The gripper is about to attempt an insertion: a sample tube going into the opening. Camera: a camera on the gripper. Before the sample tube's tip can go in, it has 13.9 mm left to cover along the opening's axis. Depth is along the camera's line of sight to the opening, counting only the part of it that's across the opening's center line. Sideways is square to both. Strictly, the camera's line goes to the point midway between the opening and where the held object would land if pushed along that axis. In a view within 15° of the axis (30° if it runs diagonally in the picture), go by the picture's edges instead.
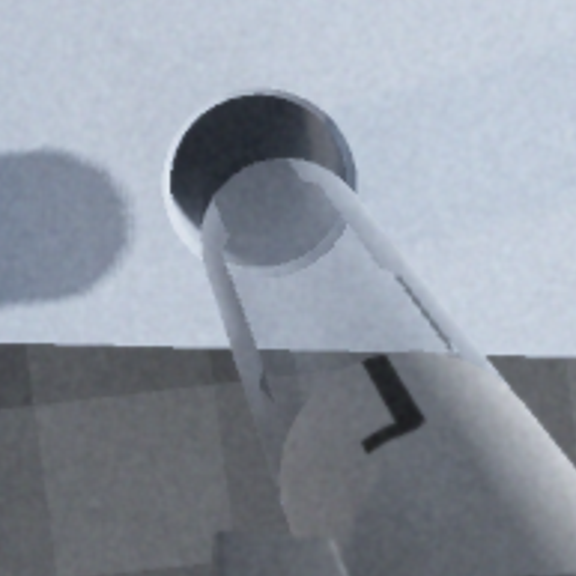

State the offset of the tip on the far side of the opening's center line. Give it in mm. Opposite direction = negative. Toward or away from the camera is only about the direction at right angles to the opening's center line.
2.5
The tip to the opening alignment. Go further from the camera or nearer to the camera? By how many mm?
nearer, 2.5 mm
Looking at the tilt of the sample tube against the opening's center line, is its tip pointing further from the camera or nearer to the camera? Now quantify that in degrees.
further, 1 deg
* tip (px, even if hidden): (283, 238)
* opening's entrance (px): (259, 183)
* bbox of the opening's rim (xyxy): [171, 96, 347, 270]
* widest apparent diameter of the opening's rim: 177 px
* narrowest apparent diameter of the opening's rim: 173 px
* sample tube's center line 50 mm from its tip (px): (394, 445)
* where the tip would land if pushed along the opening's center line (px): (263, 203)
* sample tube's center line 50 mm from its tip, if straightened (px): (405, 446)
